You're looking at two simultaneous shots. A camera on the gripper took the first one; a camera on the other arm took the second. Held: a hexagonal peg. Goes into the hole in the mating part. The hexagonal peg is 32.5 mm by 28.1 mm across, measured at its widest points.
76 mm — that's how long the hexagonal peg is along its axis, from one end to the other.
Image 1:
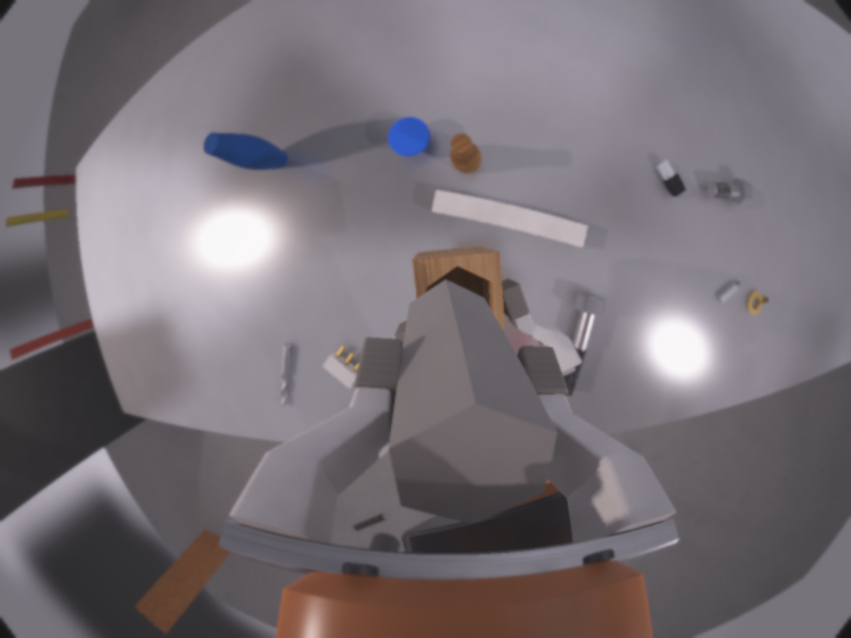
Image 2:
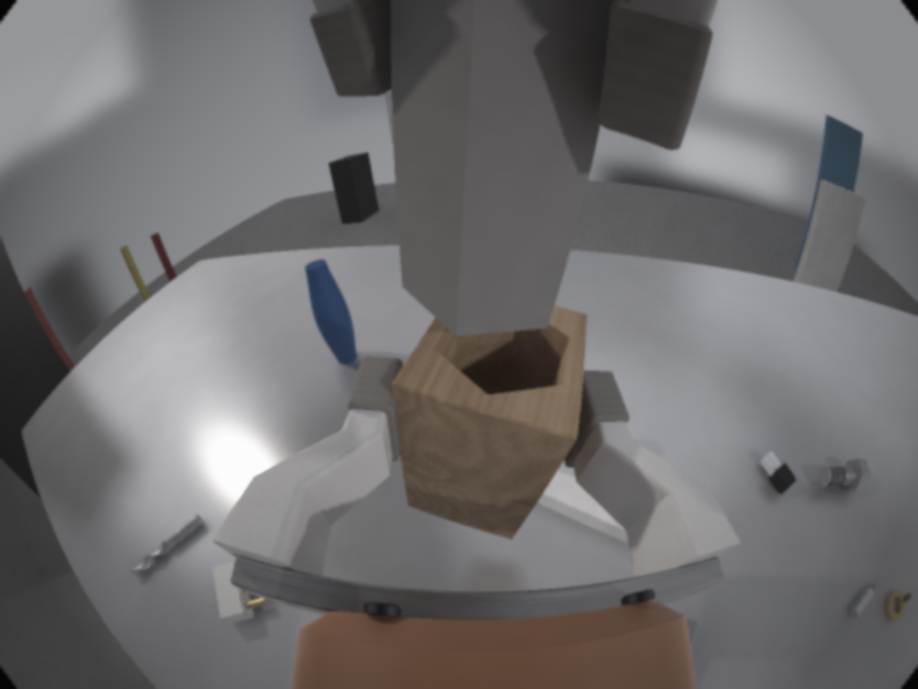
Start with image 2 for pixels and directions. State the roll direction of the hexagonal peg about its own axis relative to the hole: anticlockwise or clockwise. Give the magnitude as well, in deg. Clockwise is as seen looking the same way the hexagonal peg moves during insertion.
clockwise, 2 degrees
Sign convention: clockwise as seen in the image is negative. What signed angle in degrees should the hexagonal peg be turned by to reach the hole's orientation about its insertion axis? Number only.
2
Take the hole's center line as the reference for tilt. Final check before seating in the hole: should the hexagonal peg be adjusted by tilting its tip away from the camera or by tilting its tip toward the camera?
It should be adjusted by tilting its tip 6° toward the camera.
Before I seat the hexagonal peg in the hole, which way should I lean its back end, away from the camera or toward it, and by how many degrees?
Away from the camera, by 6 degrees.
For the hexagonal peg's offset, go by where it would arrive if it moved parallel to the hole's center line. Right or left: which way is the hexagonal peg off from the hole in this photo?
It's off to the left.
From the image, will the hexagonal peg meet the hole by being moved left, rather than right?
No
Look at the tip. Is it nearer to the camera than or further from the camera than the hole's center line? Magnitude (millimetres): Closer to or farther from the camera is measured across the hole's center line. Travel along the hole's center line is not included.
nearer, 1.6 mm
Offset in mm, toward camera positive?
1.6 mm
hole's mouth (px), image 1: [460, 304]
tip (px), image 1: [448, 320]
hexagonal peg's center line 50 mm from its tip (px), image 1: [461, 395]
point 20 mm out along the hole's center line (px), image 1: [464, 315]
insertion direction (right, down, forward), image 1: [0.02, -0.25, 0.97]
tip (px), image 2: [485, 281]
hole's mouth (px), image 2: [506, 342]
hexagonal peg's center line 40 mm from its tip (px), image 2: [507, 66]
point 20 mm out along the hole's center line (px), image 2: [521, 266]
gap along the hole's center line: 16.2 mm
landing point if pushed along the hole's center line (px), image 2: [477, 342]
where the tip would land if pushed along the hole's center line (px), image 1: [446, 311]
